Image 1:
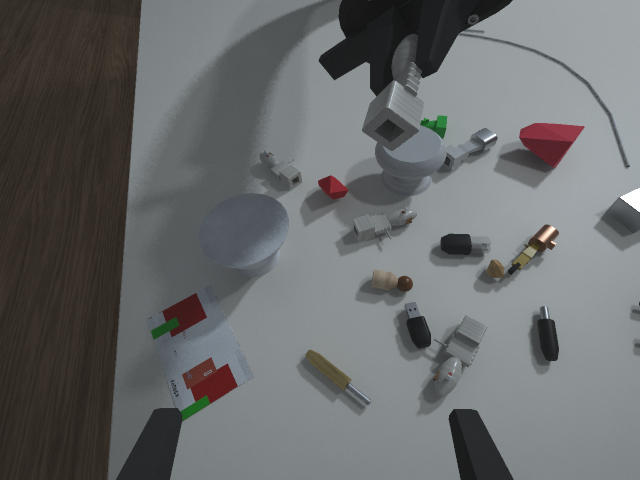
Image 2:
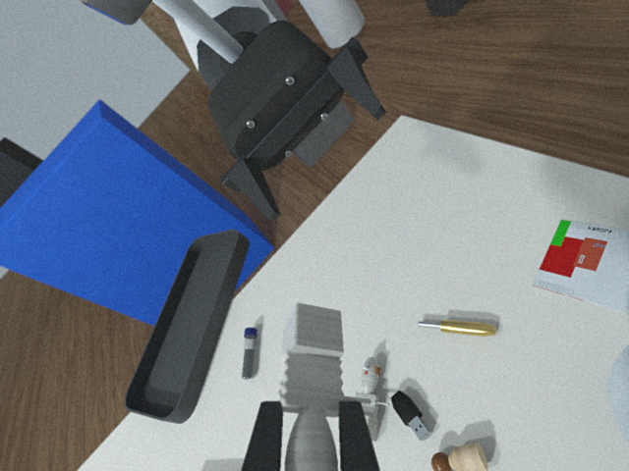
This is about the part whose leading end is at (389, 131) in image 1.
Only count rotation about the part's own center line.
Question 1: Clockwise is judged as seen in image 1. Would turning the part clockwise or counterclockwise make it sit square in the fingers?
Clockwise

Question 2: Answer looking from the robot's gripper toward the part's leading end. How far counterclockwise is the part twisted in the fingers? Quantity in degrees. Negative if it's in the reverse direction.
-18.1

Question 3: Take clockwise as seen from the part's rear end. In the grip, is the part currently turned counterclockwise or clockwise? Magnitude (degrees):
18.1° clockwise

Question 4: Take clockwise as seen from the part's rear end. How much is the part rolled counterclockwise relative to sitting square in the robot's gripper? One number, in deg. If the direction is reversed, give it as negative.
-18.1
